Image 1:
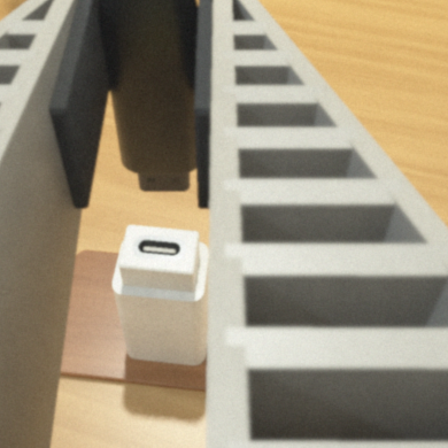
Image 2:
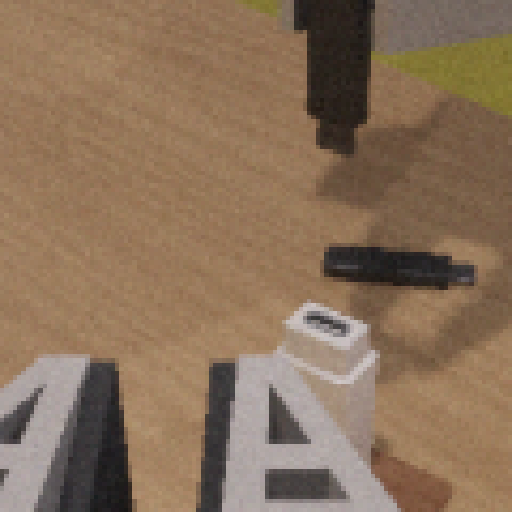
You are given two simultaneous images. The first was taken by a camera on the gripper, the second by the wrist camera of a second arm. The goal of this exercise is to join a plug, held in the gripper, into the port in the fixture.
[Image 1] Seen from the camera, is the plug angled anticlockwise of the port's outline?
Yes
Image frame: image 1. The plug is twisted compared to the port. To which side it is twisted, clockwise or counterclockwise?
Counterclockwise
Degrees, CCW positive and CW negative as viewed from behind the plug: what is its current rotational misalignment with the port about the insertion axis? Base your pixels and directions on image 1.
5.9°
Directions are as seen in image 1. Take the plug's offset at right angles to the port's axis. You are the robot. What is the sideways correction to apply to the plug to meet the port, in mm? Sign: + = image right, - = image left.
-2.1 mm
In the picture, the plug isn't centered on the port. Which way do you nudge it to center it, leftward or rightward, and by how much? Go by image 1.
Leftward, 2.1 mm
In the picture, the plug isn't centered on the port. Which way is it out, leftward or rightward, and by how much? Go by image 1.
Rightward, 2.1 mm
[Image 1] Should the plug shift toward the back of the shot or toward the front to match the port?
Toward the back
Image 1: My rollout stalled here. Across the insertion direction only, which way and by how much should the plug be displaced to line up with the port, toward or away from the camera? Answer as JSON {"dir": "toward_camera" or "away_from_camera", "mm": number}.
{"dir": "away_from_camera", "mm": 9.7}
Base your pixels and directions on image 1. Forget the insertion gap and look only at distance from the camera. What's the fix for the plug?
Move it away from the camera.
